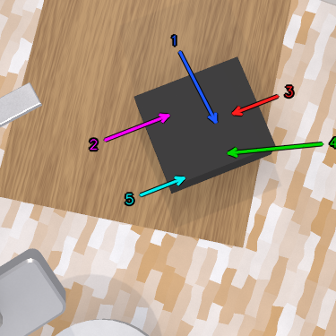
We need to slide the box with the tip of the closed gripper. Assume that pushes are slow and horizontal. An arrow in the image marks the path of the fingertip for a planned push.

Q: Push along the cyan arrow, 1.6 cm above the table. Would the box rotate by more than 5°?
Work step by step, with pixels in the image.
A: The push goes from (141, 195) to (183, 178).
In the image, it goes mostly right.
The center of mass is at (204, 126).
The push's line passes below the center of mass.
Pushing right, below the center of mass, turns it counterclockwise.
Answer: Yes.
